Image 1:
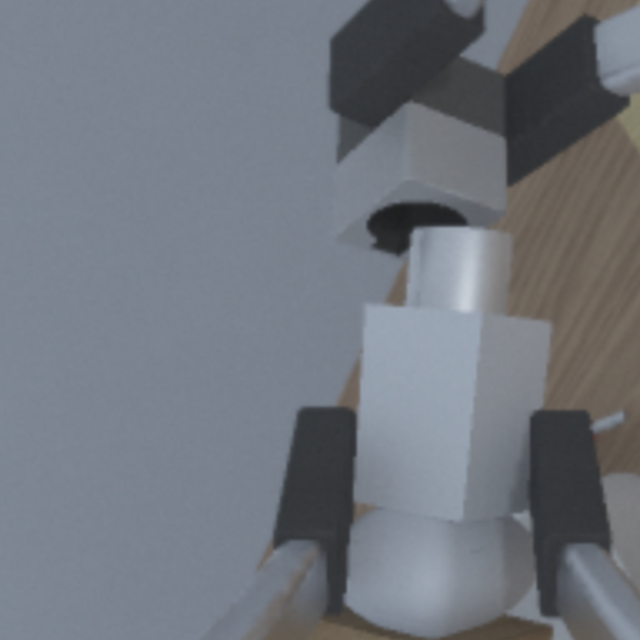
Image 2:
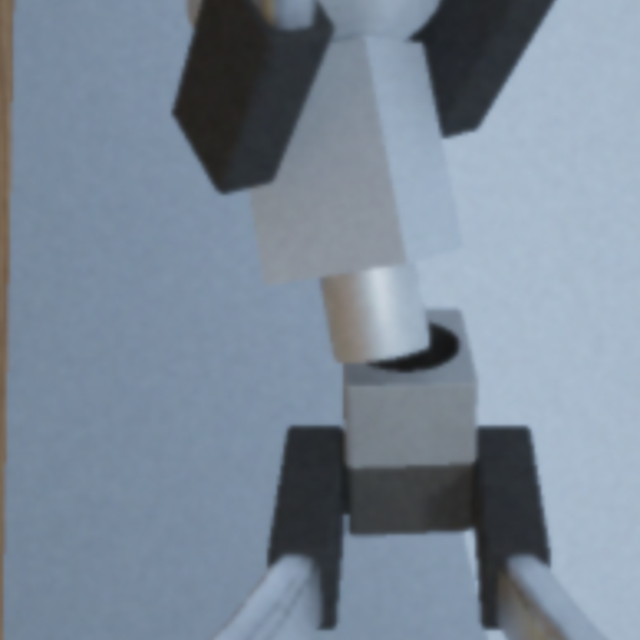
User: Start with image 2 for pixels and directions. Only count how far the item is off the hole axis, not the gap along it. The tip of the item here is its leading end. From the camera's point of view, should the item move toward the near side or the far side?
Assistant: Toward the far side.

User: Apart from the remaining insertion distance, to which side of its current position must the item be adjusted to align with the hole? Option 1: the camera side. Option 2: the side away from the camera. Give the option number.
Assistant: 2

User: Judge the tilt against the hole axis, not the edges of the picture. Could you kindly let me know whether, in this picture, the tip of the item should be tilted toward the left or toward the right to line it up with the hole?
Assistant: The tip should be tilted toward the left.

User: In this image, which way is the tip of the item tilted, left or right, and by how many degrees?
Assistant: Right, 10 degrees

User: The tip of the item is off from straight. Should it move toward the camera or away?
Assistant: away

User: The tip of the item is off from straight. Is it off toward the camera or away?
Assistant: toward

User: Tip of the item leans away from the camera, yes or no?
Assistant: No

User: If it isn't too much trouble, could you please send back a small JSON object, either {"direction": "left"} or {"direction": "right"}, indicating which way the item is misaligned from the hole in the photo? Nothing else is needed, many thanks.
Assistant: {"direction": "left"}

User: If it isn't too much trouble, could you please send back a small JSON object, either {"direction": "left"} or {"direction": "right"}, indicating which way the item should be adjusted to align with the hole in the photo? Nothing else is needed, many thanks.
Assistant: {"direction": "right"}

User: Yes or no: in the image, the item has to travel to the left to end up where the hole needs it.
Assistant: No
